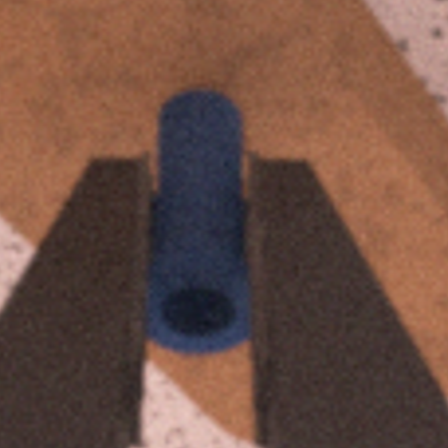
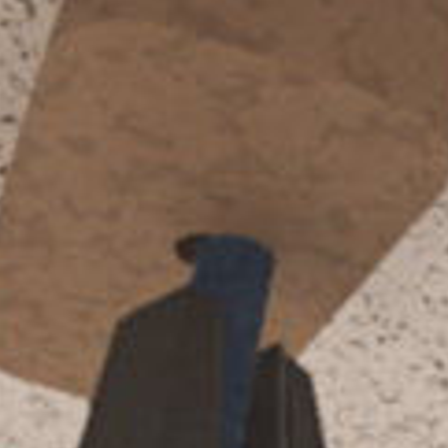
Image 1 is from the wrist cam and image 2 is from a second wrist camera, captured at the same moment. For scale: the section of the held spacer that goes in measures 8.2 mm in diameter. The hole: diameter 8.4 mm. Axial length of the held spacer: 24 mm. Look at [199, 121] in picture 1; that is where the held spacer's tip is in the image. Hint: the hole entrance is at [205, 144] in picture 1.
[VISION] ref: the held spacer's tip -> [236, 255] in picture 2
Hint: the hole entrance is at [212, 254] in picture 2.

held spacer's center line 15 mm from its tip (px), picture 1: [199, 235]
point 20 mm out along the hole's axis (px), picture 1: [204, 297]
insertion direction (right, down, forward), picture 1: [-0.01, -0.70, 0.71]
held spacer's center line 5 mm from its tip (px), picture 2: [227, 298]
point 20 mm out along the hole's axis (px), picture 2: [174, 429]
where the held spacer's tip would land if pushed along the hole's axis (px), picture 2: [238, 244]
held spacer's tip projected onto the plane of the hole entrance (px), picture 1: [199, 112]

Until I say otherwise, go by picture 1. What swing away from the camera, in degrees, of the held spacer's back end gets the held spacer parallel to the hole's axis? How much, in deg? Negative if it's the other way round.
0.0

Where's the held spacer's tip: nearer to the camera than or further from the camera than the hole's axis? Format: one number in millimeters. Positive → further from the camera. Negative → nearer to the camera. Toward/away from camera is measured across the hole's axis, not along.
-4.1

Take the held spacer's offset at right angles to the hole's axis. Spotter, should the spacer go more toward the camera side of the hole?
No
